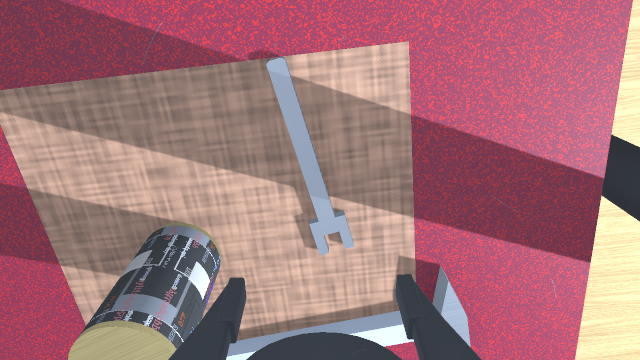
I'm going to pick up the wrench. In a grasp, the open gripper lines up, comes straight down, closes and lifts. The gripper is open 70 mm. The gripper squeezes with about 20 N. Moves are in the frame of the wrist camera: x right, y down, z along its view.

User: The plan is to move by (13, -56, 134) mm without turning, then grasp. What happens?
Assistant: It's held firmly, and lifts cleanly.

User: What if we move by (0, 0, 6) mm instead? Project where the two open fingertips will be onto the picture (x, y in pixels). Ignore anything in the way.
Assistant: (247, 285) and (393, 282)

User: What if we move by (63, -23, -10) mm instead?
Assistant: (383, 241) and (541, 238)

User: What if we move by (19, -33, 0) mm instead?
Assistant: (285, 217) and (435, 214)

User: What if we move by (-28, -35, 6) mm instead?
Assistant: (190, 212) and (336, 209)

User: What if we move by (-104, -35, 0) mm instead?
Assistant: (22, 212) and (172, 209)

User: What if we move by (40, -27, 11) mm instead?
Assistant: (330, 226) and (472, 223)

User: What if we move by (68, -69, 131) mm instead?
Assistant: (362, 156) and (452, 154)
